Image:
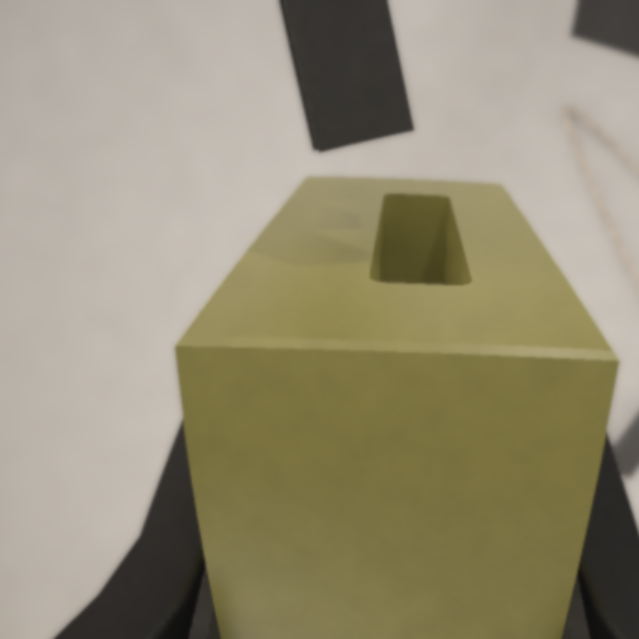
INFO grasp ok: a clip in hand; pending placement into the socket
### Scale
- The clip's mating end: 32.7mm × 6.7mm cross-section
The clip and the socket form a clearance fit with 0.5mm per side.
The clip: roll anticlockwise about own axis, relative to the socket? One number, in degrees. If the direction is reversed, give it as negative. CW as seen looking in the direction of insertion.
9

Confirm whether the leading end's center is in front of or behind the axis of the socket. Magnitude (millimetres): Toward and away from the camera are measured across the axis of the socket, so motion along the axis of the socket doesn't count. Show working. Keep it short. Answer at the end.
Leading end at [352, 143], socket at [418, 228]
Gap along the axis ≈ 8.2 mm
Pushed straight in, it lands at [350, 233]
Its miss has a component of 7.1 px toward the viewer
Scale that way ≈ 2.62 px/mm
Offset = 7.1 / 2.62 = 2.7 mm
Answer: 2.7 mm in front

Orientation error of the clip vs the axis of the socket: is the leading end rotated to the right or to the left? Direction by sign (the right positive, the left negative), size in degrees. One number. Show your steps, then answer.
Leading end at [352, 143]
10 mm back along its center line: [327, 34]
If it were straight, that would be at [357, 30]
The difference has a component of 30.0 px to the left
At about 11.73 px/mm, that's 30.0 / 11.73 = 2.6 mm
Its tail end leans asin(2.6 / 10) = 15° that way, so its leading end points to the right
Answer: 15

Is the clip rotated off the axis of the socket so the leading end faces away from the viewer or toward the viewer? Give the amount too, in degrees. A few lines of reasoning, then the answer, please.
If it were straight, the clip would be seen about 83° from end-on
It's seen about 89° from end-on
Its tail end leans 89 - 83 = 6° away from the viewer, so its leading end points toward the viewer
Answer: 6° toward
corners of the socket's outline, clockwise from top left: [384, 192], [449, 195], [473, 286], [367, 282]
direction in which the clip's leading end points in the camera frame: [0.20, 0.90, 0.40]
